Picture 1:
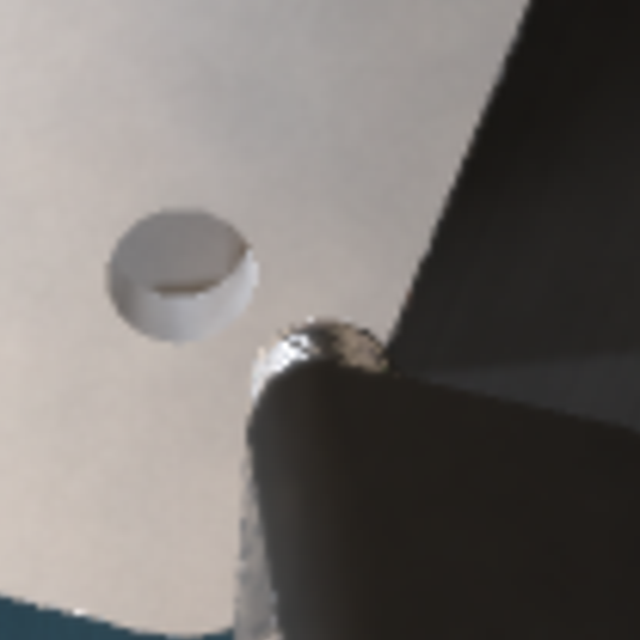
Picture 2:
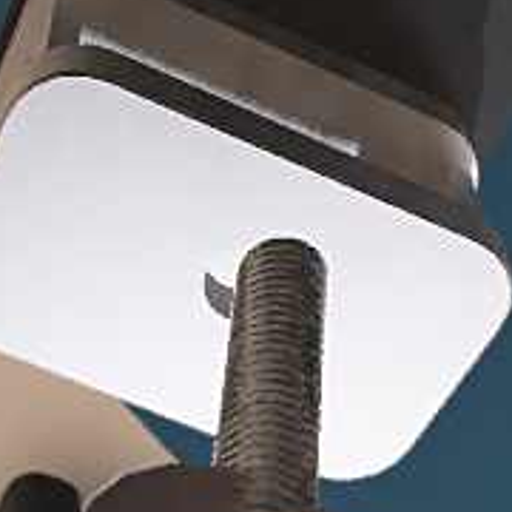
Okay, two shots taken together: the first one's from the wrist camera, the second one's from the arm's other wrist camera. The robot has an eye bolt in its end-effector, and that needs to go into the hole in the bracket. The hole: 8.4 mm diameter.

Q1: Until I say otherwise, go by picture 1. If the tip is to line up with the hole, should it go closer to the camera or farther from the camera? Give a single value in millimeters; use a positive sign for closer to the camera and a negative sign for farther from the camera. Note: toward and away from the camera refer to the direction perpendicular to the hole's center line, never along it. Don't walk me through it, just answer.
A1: 2

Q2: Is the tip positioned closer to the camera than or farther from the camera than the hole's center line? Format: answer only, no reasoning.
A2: farther

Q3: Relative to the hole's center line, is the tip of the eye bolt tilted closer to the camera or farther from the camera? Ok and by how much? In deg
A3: farther, 5°

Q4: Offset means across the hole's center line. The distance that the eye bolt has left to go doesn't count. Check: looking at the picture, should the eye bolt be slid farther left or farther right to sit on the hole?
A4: Farther left

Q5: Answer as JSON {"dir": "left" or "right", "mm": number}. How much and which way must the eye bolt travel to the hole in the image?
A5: {"dir": "left", "mm": 7}
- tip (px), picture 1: (325, 384)
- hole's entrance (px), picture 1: (180, 277)
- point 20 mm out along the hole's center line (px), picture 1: (185, 447)
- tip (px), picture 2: (282, 274)
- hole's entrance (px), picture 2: (247, 284)
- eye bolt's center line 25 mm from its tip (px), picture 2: (265, 460)
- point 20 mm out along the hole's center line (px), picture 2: (253, 405)
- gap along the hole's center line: 11 mm
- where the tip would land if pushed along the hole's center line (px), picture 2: (277, 214)
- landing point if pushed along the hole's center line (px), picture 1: (313, 296)

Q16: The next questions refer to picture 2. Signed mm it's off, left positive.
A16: -3 mm

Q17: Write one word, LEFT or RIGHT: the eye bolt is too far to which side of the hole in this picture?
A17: RIGHT
